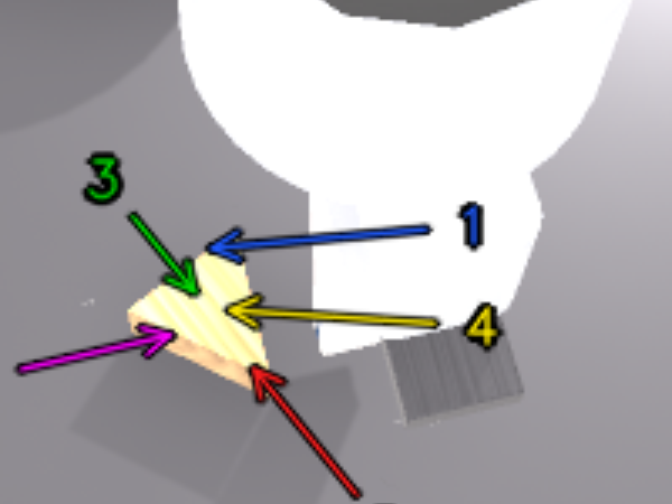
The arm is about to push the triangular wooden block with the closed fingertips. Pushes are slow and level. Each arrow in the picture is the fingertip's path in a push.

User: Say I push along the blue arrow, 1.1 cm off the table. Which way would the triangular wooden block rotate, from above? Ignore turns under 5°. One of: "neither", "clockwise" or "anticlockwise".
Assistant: anticlockwise
